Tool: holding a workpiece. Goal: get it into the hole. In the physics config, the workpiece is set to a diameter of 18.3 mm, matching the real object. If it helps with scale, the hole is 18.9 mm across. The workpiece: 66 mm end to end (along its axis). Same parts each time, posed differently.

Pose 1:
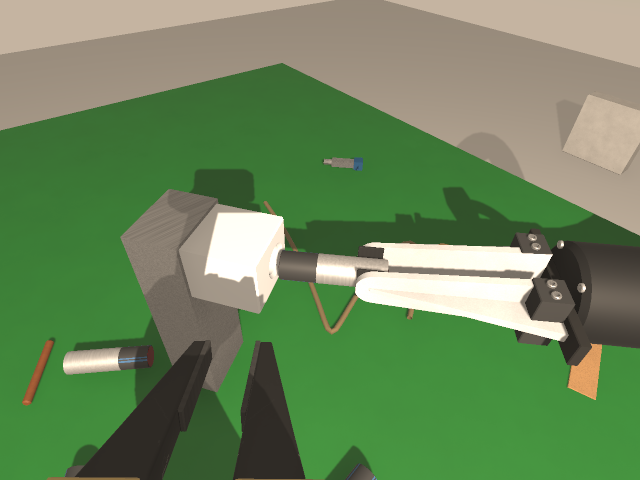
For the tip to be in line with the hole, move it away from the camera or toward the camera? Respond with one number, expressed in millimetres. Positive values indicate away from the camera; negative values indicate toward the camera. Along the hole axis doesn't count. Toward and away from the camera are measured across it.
-1.8
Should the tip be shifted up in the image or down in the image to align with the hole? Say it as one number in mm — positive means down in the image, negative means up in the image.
-1.7
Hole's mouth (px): (275, 260)
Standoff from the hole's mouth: 3.4 mm

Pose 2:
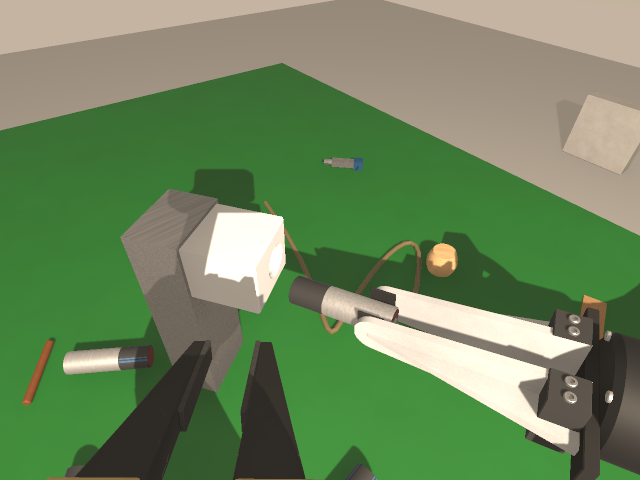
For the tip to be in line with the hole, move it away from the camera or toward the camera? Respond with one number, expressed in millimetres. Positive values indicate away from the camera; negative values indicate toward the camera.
-11.6
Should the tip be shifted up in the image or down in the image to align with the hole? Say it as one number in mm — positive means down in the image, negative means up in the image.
-14.6
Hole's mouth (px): (275, 260)
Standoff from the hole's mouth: 13.7 mm

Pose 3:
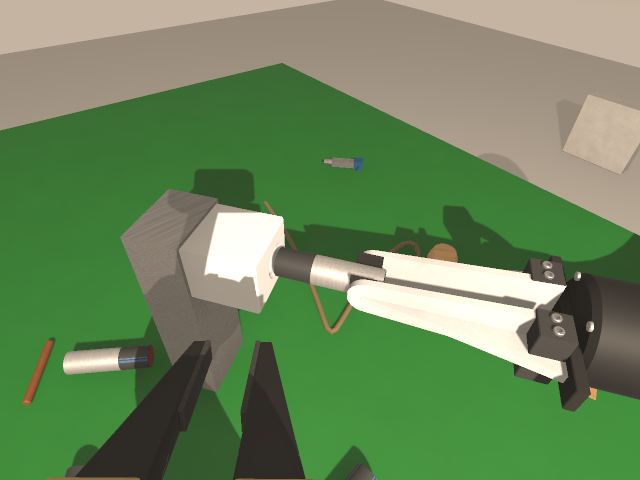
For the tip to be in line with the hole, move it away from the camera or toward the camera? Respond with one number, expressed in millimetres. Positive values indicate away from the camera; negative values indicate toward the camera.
0.0
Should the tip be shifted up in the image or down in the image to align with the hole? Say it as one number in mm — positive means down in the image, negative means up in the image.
0.0
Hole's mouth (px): (275, 260)
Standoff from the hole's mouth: 2.0 mm

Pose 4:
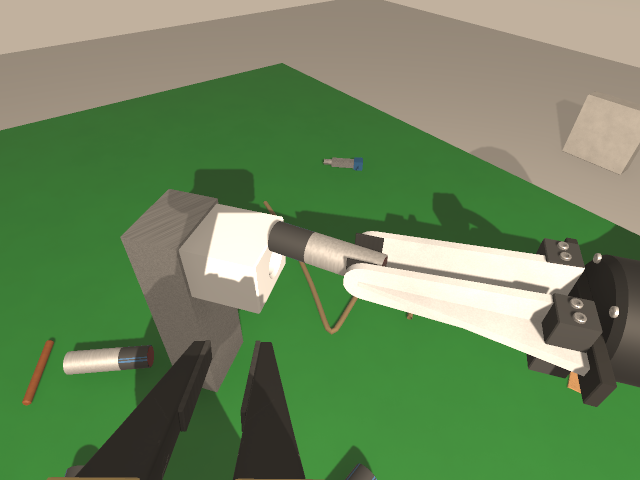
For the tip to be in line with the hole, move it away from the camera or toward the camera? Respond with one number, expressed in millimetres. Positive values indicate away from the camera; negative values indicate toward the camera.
15.9
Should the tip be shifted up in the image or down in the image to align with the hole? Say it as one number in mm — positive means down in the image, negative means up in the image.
14.2
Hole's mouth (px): (275, 260)
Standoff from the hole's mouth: 1.3 mm

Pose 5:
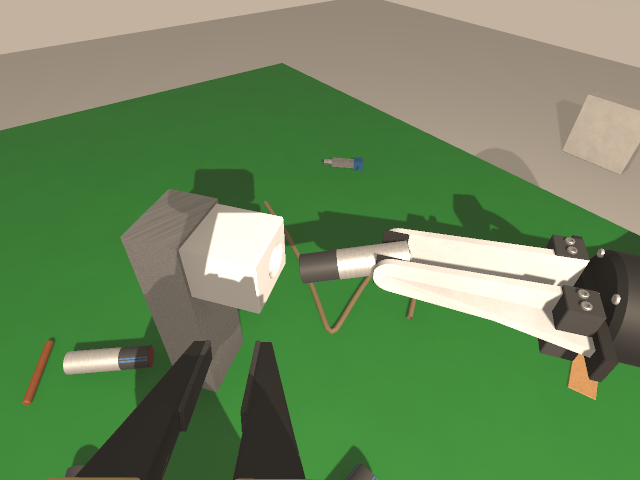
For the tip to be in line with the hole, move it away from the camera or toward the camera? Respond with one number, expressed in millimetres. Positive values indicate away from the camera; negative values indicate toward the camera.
-2.0
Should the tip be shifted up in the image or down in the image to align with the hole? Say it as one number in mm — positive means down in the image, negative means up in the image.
-1.6
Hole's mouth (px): (275, 260)
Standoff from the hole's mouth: 16.6 mm

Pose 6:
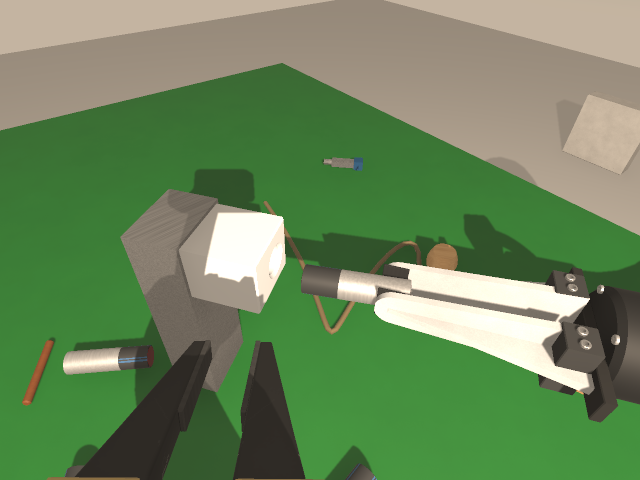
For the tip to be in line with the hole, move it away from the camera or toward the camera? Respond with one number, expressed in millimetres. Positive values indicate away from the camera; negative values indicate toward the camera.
-8.0
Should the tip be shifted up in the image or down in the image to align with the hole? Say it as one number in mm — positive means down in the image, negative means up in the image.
-6.9
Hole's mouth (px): (275, 260)
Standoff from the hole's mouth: 18.2 mm

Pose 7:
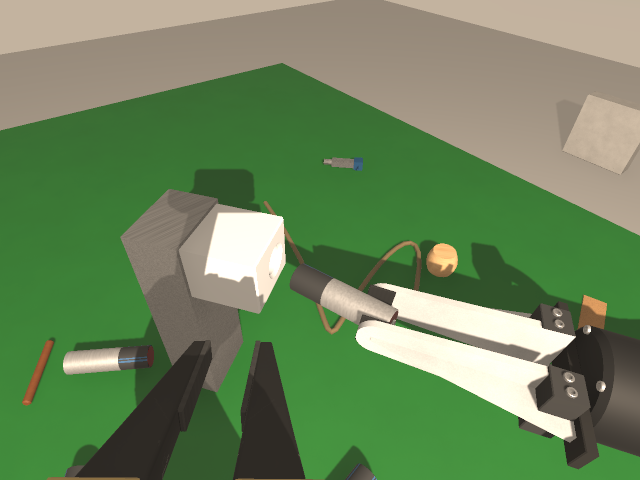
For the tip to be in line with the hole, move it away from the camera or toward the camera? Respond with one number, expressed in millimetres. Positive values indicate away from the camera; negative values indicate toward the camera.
-8.1
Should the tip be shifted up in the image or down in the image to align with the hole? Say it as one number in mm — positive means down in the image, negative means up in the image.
-6.6
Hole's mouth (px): (275, 260)
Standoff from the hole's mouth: 13.9 mm

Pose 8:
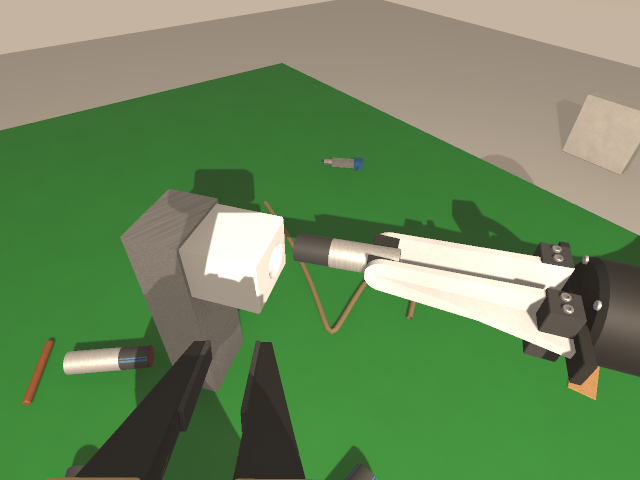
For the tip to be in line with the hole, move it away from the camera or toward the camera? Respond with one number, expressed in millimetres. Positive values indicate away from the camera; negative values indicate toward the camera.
-11.0
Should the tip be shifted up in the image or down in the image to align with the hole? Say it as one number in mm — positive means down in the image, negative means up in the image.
11.2
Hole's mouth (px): (275, 260)
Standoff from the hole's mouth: 8.4 mm
